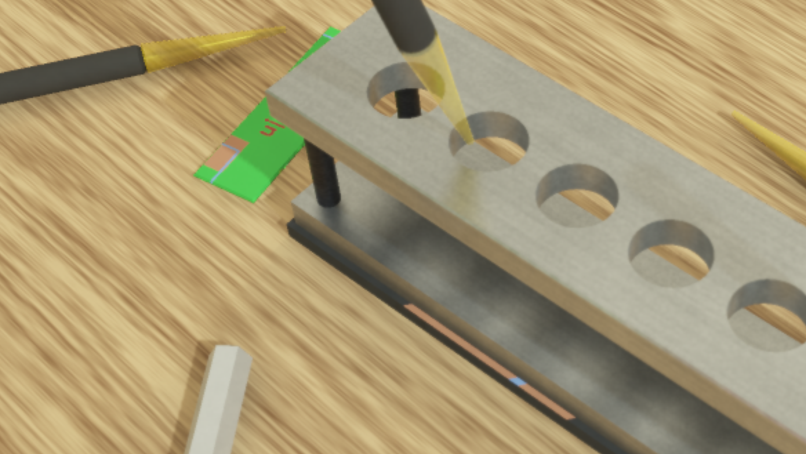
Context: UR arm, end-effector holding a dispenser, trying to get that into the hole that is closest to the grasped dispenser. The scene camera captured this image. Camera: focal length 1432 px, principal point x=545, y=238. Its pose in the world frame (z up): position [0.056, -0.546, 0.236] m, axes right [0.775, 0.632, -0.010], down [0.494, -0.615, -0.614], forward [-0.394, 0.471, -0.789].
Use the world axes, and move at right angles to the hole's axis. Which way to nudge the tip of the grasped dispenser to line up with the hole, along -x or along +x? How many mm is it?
+x, 1.7 mm
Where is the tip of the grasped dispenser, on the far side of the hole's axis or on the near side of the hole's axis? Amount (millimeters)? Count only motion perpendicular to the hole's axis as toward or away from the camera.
Near side, 1.0 mm
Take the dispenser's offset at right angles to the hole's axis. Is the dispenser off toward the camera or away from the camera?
toward the camera
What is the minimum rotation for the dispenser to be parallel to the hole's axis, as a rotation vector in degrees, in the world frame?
[-16, 2, 0]
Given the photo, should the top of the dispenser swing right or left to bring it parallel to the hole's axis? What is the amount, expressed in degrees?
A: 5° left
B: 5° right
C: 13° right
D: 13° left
C
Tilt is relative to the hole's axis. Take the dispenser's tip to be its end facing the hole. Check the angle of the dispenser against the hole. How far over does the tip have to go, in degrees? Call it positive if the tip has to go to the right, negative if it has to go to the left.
-13°
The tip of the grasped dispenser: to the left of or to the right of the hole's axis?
Left
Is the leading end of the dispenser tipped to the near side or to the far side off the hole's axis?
Far side
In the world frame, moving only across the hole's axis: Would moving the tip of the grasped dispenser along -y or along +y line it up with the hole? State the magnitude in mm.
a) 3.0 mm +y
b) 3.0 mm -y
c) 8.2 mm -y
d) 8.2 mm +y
a
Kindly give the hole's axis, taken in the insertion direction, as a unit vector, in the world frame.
[0.00, 0.00, -1.00]
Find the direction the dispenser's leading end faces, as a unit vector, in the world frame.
[0.04, 0.28, -0.96]
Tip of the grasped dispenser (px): x=470, y=141
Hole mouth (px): x=488, y=140
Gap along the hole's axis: 1.3 mm
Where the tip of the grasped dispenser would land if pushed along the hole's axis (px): x=470, y=146
